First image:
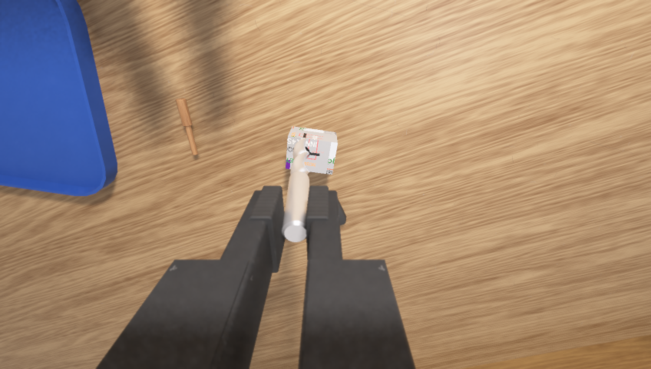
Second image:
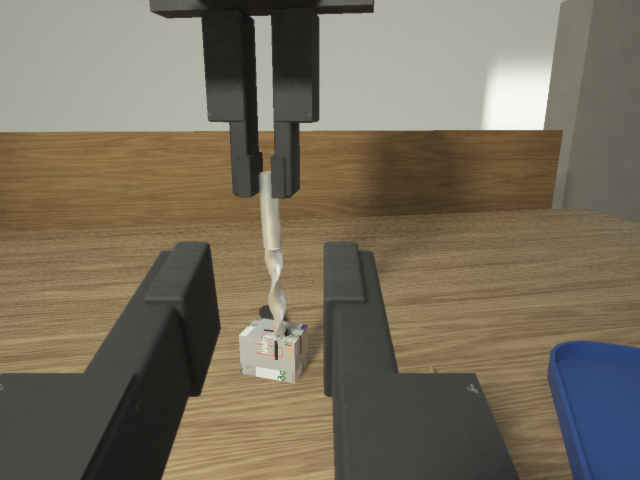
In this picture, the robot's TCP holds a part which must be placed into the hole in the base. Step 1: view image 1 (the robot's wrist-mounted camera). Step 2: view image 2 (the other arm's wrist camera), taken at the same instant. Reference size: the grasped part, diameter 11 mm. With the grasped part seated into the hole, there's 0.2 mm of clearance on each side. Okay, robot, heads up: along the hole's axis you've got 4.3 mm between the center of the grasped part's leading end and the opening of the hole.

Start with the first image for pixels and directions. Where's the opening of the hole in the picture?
(302, 152)

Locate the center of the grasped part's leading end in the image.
(301, 143)

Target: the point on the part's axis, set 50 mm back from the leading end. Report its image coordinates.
(299, 175)

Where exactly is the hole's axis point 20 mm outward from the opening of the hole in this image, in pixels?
(300, 163)

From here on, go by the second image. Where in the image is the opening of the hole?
(282, 332)

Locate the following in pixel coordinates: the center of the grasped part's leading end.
(279, 332)

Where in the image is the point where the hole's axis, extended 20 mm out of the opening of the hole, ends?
(282, 304)

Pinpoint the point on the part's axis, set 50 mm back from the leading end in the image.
(273, 255)

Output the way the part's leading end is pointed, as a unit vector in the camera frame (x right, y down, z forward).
[0.05, 0.97, 0.24]

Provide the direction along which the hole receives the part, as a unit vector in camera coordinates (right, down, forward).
[0.00, 0.96, 0.28]

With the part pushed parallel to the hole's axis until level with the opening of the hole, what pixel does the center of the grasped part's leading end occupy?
(279, 339)

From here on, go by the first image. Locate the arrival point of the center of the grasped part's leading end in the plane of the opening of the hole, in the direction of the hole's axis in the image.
(302, 142)

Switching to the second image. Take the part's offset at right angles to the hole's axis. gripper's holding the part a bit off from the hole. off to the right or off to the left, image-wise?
to the left

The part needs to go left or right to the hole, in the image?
Right

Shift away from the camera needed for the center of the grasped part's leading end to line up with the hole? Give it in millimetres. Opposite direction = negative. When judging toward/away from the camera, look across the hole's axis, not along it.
8.3

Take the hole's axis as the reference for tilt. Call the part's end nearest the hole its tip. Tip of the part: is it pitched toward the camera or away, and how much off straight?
Toward, 2°

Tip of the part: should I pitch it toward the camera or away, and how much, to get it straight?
Away, 2°

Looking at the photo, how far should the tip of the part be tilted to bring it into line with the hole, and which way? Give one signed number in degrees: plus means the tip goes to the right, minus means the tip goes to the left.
-3°

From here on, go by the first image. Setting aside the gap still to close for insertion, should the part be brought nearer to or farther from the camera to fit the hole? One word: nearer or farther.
farther
